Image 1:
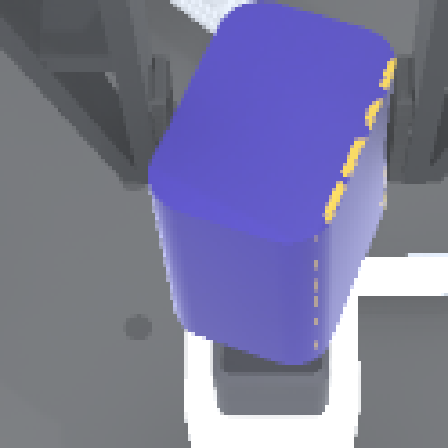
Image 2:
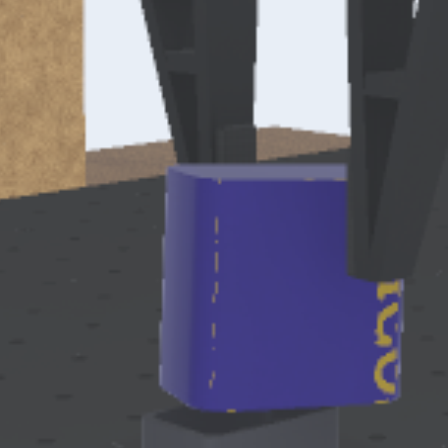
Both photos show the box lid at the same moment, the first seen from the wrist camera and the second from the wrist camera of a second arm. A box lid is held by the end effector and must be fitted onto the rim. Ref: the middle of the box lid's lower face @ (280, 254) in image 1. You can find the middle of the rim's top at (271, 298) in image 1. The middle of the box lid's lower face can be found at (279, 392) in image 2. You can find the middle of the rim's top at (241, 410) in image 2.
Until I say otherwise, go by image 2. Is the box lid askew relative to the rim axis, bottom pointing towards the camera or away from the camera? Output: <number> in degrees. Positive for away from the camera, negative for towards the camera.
-3.5

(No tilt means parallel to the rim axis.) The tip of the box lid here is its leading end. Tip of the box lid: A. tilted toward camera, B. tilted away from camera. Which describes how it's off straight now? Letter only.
A

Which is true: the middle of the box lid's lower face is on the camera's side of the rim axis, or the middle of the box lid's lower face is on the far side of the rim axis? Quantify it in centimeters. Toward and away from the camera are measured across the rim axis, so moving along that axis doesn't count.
0.23 cm to the far side

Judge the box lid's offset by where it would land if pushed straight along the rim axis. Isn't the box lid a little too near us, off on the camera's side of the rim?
No

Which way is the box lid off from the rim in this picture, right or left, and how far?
Right, 4.3 mm

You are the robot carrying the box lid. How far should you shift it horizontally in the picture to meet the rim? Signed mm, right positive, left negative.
-4.3 mm

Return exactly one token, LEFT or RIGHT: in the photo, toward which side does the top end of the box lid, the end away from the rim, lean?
RIGHT

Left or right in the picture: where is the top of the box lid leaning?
Right

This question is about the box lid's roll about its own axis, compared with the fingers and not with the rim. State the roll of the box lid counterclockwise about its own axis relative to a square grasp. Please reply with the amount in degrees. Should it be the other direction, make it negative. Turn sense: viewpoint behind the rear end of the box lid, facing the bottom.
-20.7

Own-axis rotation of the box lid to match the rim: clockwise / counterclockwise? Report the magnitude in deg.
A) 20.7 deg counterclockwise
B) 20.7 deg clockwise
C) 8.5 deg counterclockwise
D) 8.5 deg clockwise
A
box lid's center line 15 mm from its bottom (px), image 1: (277, 178)
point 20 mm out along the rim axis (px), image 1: (269, 211)
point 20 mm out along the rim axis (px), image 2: (241, 235)
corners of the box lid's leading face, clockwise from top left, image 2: (149, 382), (350, 372), (411, 402), (198, 414)
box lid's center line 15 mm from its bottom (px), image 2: (283, 261)
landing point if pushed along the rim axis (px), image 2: (279, 404)
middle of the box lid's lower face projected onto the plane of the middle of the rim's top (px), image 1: (280, 260)
